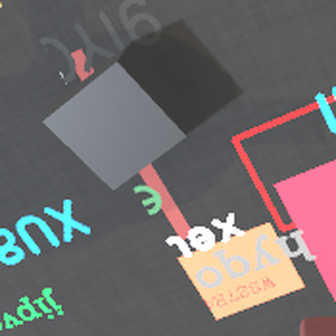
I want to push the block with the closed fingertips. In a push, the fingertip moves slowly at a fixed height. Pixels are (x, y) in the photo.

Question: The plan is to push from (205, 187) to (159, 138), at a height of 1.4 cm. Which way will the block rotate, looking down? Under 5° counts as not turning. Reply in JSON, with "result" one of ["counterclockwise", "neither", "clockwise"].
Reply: {"result": "counterclockwise"}
